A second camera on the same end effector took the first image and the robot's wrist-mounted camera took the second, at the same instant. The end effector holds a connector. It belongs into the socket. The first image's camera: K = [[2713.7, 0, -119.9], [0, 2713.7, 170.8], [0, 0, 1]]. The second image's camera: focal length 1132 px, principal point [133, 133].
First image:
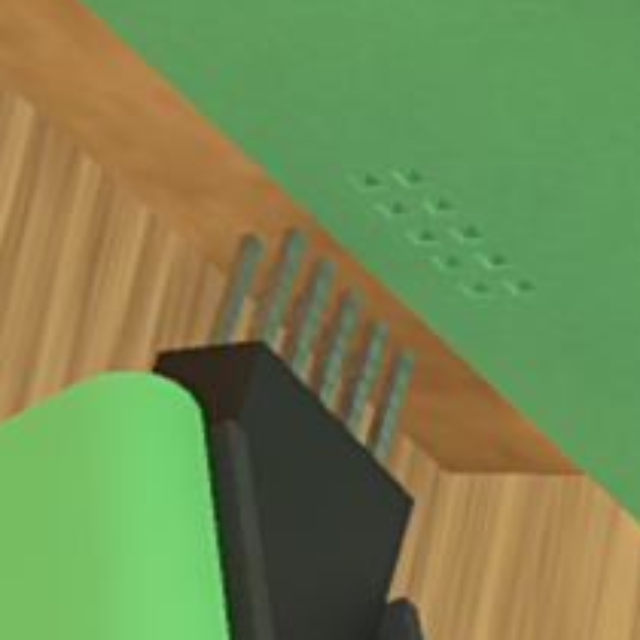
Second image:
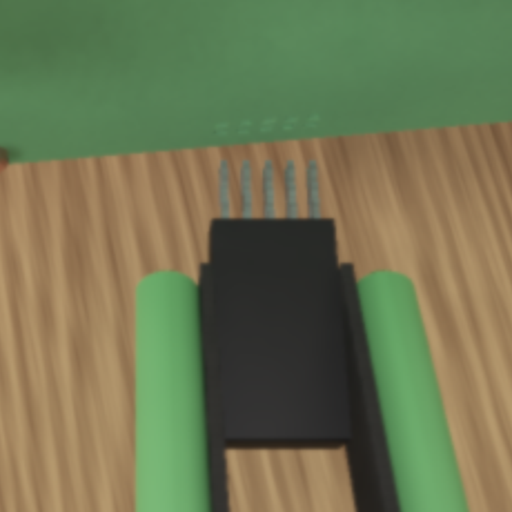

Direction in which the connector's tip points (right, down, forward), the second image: [0.00, -0.92, 0.40]

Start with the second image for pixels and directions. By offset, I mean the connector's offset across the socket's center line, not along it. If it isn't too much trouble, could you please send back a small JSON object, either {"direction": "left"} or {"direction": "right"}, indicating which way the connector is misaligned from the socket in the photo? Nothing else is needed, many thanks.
{"direction": "left"}
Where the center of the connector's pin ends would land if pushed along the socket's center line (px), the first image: [343, 246]
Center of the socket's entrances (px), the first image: [444, 236]

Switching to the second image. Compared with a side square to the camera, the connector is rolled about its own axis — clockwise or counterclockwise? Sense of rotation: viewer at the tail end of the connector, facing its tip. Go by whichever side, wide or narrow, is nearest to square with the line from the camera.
Clockwise
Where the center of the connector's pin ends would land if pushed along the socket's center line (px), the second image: [263, 142]
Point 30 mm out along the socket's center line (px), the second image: [305, 398]
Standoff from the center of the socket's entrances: 2.8 mm
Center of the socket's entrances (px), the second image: [267, 124]
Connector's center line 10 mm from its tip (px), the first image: [275, 468]

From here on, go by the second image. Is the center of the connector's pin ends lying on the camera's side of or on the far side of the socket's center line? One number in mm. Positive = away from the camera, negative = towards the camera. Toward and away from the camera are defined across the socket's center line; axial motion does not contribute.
6.1

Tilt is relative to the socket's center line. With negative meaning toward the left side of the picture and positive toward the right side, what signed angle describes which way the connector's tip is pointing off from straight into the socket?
+5°

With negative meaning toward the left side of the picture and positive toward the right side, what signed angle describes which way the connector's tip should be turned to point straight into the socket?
-5°
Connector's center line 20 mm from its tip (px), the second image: [275, 336]
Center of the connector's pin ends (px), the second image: [266, 165]

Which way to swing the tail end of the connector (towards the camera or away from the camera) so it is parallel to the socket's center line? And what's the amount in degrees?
5 degrees away

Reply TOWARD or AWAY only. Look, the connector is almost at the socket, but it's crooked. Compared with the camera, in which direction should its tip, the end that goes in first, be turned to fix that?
TOWARD
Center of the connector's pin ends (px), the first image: [328, 295]

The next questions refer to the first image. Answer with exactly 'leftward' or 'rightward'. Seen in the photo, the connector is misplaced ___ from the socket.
leftward

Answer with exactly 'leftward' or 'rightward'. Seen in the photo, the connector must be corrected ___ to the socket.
rightward
